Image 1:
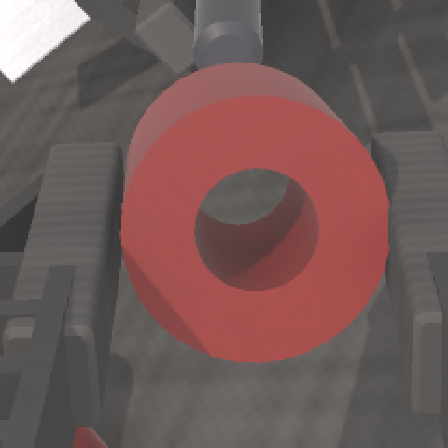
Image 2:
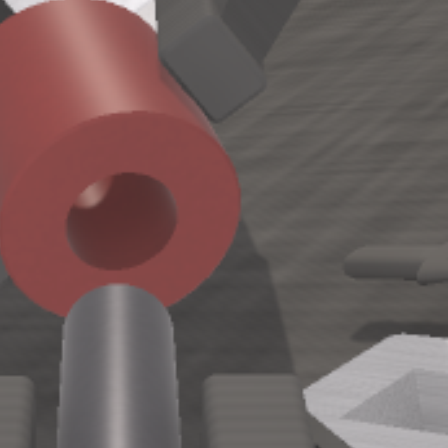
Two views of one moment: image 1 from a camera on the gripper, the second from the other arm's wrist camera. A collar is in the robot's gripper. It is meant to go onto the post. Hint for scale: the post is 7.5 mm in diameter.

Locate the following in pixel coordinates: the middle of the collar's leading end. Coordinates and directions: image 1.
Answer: (238,173)
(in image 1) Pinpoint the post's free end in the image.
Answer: (228,57)
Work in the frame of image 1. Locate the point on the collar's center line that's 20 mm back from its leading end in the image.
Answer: (255,226)
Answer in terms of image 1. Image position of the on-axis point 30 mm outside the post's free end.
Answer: (229,197)
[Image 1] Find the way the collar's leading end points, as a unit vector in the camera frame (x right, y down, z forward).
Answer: [-0.07, -0.08, 0.99]
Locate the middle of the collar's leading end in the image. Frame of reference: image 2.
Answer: (122,222)
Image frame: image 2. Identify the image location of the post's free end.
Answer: (118,327)
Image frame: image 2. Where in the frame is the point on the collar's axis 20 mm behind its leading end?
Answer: (69,104)
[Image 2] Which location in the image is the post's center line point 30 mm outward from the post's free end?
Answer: (117,173)
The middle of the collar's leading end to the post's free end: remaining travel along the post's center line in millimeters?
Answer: 23.1 mm
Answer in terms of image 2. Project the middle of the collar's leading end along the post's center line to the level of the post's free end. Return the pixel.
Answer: (123,348)
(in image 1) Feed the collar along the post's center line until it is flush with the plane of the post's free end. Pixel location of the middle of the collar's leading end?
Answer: (235,70)
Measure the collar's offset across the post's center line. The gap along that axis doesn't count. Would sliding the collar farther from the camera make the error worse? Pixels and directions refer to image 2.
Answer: Yes
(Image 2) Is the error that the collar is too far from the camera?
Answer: Yes
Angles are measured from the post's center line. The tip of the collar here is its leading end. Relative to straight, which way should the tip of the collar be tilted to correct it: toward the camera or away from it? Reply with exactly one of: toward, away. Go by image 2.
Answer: toward
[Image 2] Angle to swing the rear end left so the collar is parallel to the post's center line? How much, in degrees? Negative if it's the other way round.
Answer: -13
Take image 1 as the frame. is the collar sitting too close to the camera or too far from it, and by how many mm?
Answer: too far from the camera, 1.5 mm
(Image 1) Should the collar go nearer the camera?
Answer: Yes
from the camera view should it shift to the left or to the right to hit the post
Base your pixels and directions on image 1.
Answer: to the left
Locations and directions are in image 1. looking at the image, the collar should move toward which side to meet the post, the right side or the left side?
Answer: the left side
